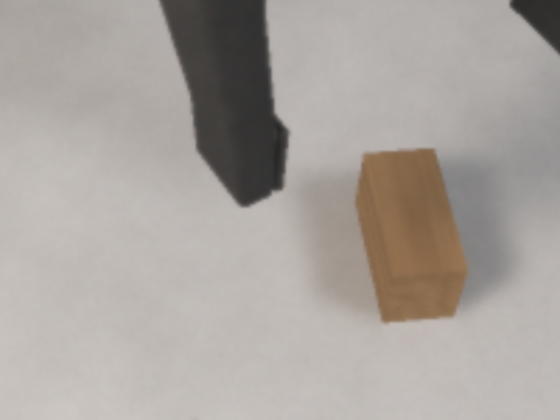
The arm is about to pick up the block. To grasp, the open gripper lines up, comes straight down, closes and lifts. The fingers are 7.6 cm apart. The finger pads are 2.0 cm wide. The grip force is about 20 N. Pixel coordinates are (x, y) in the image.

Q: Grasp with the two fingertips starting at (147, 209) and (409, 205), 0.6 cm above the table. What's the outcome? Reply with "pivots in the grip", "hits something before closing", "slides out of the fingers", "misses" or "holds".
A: hits something before closing
